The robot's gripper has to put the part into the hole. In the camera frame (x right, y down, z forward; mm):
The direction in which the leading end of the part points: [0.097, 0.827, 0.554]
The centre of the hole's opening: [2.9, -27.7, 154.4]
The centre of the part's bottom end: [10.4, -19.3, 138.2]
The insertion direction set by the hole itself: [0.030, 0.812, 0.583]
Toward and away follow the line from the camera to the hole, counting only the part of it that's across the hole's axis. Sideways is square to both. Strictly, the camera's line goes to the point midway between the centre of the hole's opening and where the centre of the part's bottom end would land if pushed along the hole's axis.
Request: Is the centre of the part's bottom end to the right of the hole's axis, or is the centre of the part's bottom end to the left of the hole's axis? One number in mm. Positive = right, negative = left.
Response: 8
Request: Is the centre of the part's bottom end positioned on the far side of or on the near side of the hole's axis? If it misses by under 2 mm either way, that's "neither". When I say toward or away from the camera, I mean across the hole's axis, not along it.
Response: near side
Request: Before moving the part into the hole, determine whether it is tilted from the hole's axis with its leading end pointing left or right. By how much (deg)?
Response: 4° right
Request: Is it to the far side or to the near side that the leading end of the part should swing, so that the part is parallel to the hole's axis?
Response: far side
